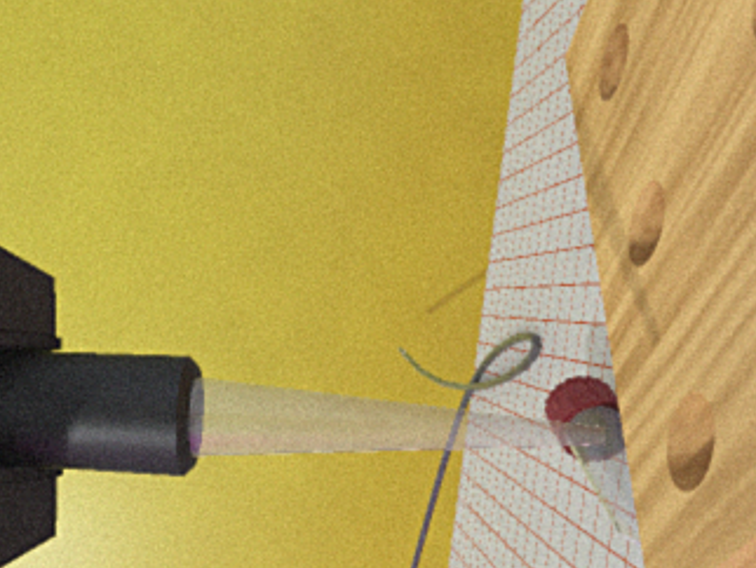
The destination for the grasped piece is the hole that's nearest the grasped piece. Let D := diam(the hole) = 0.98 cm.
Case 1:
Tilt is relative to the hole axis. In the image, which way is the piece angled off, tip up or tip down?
Tip up
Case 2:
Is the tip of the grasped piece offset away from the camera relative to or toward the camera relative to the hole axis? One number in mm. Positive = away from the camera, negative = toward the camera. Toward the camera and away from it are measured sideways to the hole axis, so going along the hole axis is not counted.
-0.2
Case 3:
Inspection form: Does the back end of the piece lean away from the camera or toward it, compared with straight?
The back end leans 5.7° away from the camera.
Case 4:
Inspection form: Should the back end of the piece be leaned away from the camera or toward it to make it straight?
The back end should be leaned 5.7° toward the camera.
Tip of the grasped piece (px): [603, 436]
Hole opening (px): [689, 442]
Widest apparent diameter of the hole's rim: 100 px
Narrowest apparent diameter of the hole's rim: 47 px
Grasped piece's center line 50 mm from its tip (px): [114, 412]
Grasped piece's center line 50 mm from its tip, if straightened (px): [106, 386]
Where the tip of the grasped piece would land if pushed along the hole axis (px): [690, 444]
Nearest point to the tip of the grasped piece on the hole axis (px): [603, 433]
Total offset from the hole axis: 0.3 mm
